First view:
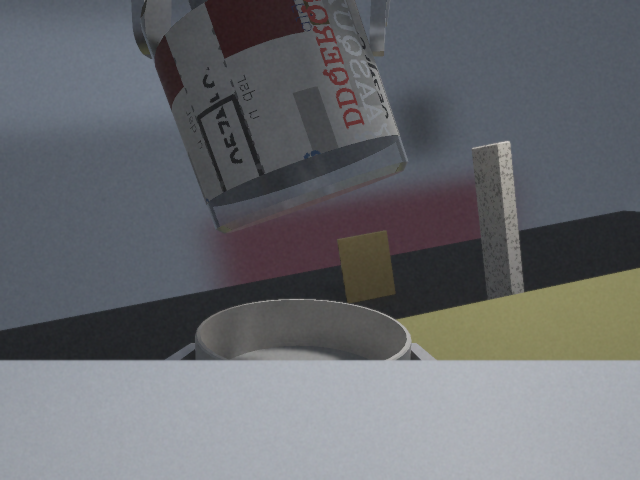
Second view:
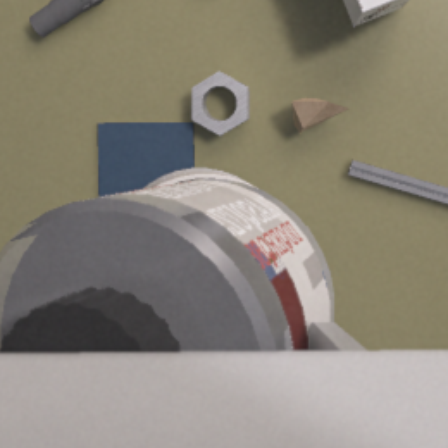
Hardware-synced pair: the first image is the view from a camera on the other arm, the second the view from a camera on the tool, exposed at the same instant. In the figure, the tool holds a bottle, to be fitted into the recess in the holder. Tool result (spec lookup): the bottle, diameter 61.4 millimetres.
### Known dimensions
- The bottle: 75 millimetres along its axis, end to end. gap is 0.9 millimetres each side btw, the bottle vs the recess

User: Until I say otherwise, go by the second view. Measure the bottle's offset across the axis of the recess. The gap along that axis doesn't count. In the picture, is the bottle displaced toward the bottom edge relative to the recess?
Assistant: No
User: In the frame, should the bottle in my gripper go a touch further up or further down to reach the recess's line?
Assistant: down
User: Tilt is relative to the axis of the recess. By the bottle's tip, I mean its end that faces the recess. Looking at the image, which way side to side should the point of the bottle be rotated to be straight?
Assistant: Left
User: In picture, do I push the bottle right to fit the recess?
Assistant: No
